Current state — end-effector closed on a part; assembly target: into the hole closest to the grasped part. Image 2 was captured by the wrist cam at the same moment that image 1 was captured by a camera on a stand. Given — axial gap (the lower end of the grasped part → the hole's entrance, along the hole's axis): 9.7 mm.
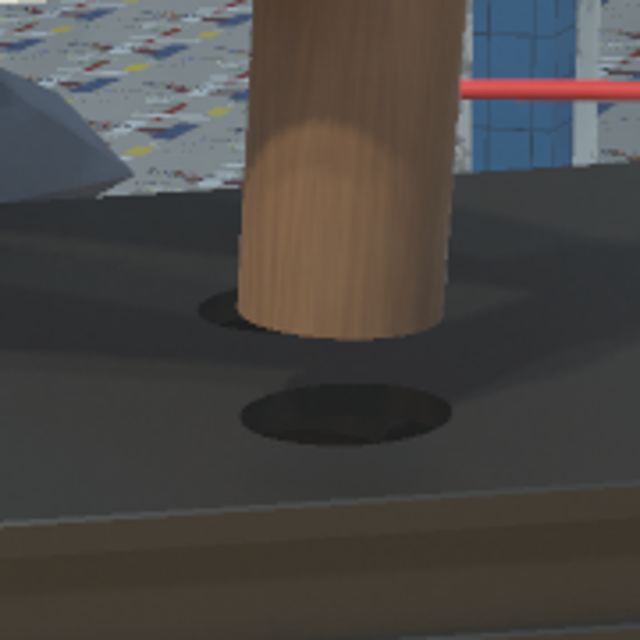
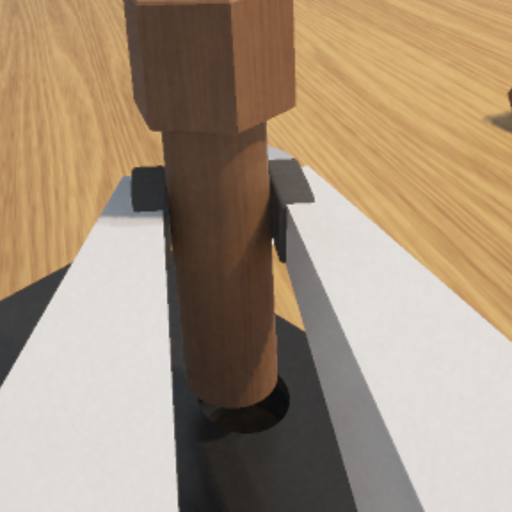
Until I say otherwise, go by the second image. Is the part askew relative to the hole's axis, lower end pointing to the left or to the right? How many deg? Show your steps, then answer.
Lower end at (230, 372)
50 mm back along its center line: (216, 175)
If it were straight, that would be at (228, 180)
The difference has a component of 11.7 px to the left
At about 4.92 px/mm, that's 11.7 / 4.92 = 2.4 mm
Its tail end leans asin(2.4 / 50) = 3° that way, so its lower end points to the right
Final answer: right, 3°
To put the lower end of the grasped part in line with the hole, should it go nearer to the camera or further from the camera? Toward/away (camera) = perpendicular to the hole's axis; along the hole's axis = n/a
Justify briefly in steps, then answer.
The second image: lower end at (230, 372), hole at (243, 394)
The first image: lower end at (339, 311), hole at (345, 413)
Let g be the gap along the axis, d the offset away from the second image's camera, and s the offset to the right in the second image
s ≈ -2.8 mm
In the second image it looks 4.5 mm out along the axis: 0.69 g + 0.72 d + 0.01 s = 4.5
In the first image it looks 10.5 mm out along the axis: 0.96 g - 0.19 d - 0.23 s = 10.5
Solving: g = 9.7 mm, d = -3.0 mm
Final answer: further
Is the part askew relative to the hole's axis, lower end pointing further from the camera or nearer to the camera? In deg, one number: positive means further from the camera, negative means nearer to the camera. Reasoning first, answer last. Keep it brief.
Lower end at (230, 372)
50 mm back along its center line: (216, 175)
If it were straight, that would be at (228, 180)
The difference has a component of 5.9 px further from the camera
At about 2.43 px/mm, that's 5.9 / 2.43 = 2.4 mm
Its tail end leans asin(2.4 / 50) = 3° that way, so its lower end points nearer to the camera
Final answer: -3
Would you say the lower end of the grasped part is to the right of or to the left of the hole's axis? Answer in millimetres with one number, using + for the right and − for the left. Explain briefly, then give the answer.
Lower end at (230, 372), hole at (243, 394)
Gap along the axis ≈ 9.7 mm
Pushed straight in, it lands at (231, 404)
Its miss has a component of 12.0 px to the left
Scale that way ≈ 4.27 px/mm
Offset = 12.0 / 4.27 = 2.8 mm
Final answer: -2.8
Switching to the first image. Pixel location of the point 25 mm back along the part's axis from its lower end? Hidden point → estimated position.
(355, 67)
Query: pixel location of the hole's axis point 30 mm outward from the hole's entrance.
(344, 123)
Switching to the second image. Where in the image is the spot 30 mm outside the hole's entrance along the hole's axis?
(242, 291)
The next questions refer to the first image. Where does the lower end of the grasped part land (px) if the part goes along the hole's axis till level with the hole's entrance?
(339, 402)
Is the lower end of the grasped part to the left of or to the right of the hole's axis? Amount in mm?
left, 0.6 mm
